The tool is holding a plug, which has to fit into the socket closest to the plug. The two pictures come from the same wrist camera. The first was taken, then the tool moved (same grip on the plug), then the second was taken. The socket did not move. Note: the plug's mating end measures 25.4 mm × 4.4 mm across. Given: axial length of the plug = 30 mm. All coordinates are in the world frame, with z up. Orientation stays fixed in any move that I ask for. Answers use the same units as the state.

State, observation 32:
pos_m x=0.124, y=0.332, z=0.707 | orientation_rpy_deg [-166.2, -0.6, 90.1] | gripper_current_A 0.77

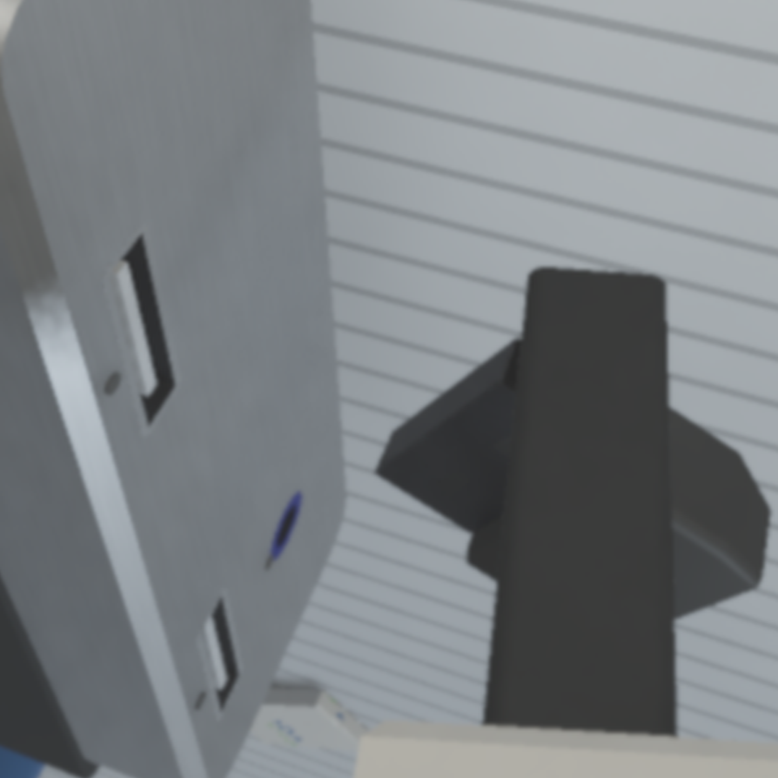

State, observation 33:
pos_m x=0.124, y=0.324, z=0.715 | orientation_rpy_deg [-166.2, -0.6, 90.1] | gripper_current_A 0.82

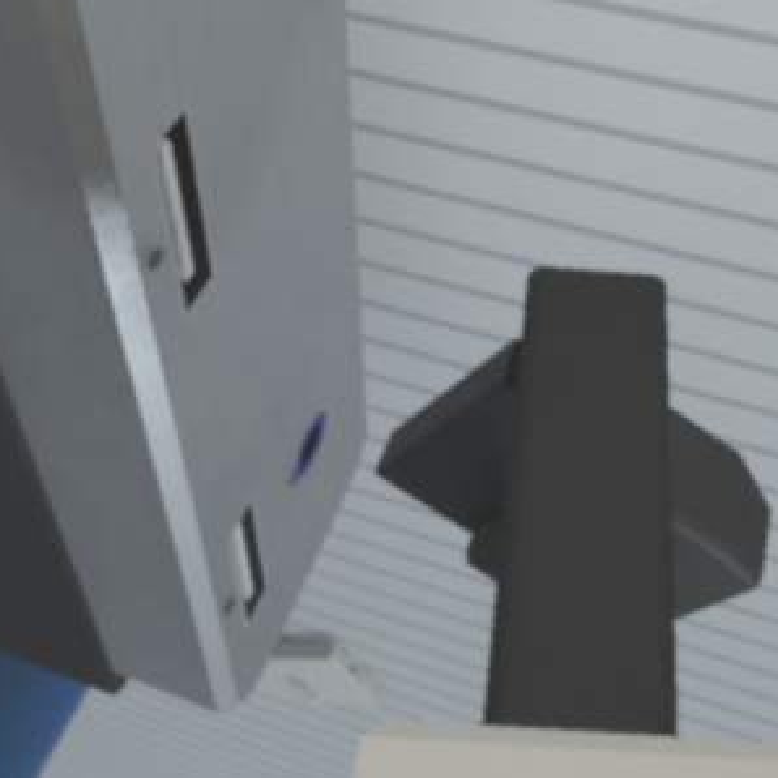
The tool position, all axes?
x=0.124, y=0.324, z=0.715
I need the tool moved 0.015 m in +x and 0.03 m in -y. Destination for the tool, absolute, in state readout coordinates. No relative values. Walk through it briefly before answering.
Now at x=0.124, y=0.324, z=0.715
Move by x=0.015, y=-0.030, z=0.000
x: 0.124 + 0.015 = 0.139
y: 0.324 - 0.030 = 0.294
z: 0.715 + 0.000 = 0.715
Answer: x=0.139, y=0.294, z=0.715
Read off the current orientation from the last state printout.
[-166.2, -0.6, 90.1]
